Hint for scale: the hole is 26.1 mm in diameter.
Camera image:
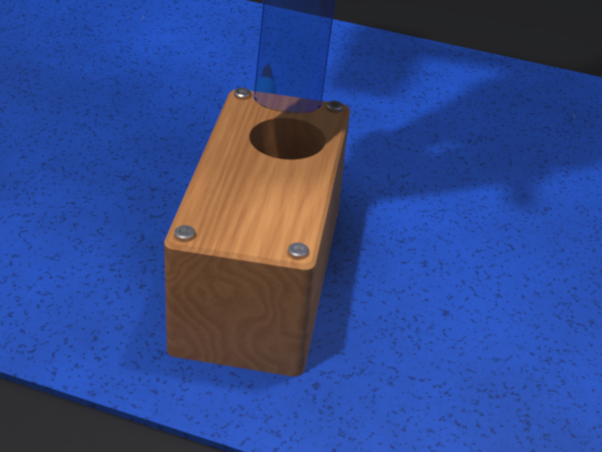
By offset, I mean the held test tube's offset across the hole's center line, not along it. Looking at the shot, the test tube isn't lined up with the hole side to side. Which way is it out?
Left

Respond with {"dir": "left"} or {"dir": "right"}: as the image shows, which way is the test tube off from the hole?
{"dir": "left"}

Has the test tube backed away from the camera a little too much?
No

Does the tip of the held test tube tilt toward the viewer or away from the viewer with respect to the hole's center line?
toward

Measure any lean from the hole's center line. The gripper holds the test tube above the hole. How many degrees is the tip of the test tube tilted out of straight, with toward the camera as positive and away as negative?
+13.8°

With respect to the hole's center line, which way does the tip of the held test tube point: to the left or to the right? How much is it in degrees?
2.6° left

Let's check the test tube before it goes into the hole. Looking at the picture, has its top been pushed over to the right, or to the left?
Right

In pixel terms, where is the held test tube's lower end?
(287, 103)

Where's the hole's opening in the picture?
(287, 138)

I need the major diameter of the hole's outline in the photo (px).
77

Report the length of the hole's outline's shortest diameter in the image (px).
42

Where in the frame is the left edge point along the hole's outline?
(249, 135)

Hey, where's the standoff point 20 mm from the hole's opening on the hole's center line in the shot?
(291, 86)

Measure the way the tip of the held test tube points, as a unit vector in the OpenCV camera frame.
[-0.12, 0.91, 0.41]

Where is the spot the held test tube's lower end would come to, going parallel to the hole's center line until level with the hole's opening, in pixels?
(284, 139)
